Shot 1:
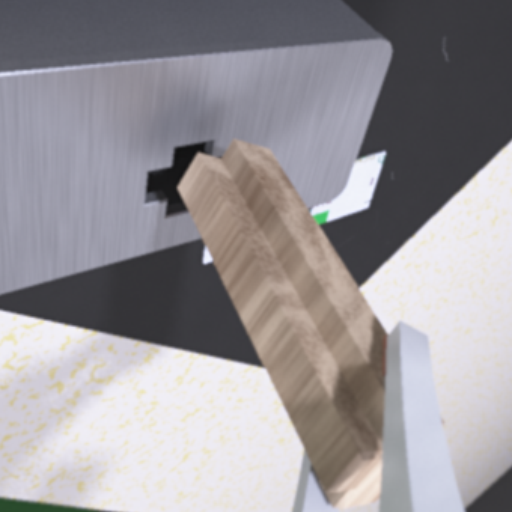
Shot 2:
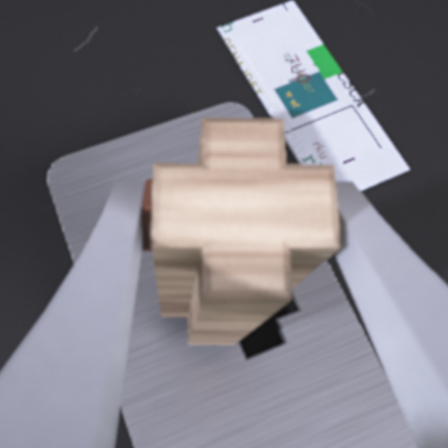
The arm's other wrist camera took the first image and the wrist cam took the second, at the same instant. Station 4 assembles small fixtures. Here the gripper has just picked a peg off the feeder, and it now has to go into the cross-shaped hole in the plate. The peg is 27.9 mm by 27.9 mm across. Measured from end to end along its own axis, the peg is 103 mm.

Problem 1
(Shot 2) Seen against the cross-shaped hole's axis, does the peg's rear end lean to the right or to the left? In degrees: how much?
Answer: 3° right
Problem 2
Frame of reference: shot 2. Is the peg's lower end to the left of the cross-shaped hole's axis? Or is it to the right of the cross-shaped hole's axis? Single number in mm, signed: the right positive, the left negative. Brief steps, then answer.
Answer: Tip at x=210, y=294, cross-shaped hole at x=247, y=306
Gap along the axis ≈ 13.8 mm
Pushed straight in, it lands at x=209, y=308
Its miss has a component of 37.8 px to the left
Scale that way ≈ 3.3 px/mm
Offset = 37.8 / 3.3 = 11.5 mm
Answer: -11.5
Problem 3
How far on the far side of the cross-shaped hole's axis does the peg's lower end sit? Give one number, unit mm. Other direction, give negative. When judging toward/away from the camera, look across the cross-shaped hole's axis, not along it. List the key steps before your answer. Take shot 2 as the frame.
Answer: Shot 2: tip at x=210, y=294, cross-shaped hole at x=247, y=306
Shot 1: tip at x=228, y=177, cross-shaped hole at x=190, y=179
Let g be the gap along the axis, d the offset away from shot 2's camera, and s the offset to the right in shot 2
s ≈ -11.5 mm
In shot 2 it looks 0.4 mm out along the axis: 0.3 g + 0.95 d + 0.08 s = 0.4
In shot 1 it looks 5.7 mm out along the axis: 0.77 g + 0.58 d + 0.27 s = 5.7
Solving: g = 13.6 mm, d = -2.9 mm
Answer: -2.9
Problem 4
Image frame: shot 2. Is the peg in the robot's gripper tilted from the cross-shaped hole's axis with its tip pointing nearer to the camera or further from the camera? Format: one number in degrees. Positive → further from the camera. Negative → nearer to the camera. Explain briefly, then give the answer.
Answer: If it were straight, the peg would be seen about 18° from end-on
It's seen about 8° from end-on
Its rear end leans 18 - 8 = 10° nearer to the camera, so its tip points further from the camera
Answer: 10
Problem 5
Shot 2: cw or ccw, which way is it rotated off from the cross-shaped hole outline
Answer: cw
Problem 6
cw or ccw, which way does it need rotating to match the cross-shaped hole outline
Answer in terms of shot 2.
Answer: ccw
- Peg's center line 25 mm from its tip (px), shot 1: x=258, y=232
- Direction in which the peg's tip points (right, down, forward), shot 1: [-0.50, -0.66, 0.56]
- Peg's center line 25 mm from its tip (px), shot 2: x=215, y=281
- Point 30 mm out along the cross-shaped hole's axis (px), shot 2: x=255, y=272
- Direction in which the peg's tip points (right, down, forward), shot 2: [-0.02, 0.33, 0.94]
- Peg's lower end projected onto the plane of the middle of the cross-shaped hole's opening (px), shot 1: x=205, y=149
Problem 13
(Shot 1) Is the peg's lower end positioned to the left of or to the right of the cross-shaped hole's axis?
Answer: Right
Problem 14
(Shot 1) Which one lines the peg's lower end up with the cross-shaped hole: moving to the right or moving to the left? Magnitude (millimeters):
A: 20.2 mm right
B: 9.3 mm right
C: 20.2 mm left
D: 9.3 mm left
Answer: D
